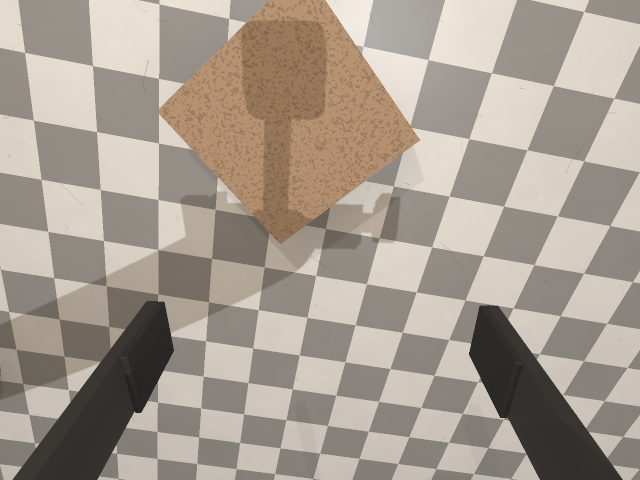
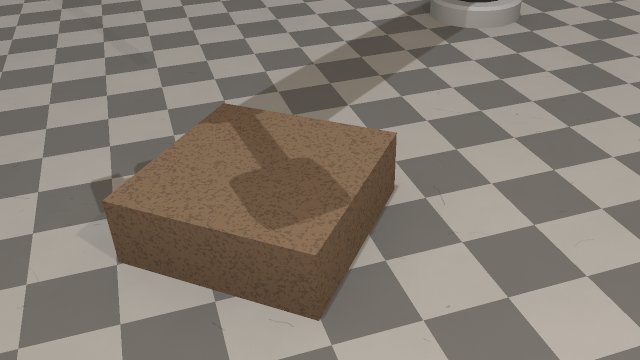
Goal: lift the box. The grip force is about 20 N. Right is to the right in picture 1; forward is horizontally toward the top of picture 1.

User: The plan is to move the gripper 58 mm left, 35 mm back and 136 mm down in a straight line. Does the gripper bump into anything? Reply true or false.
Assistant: false
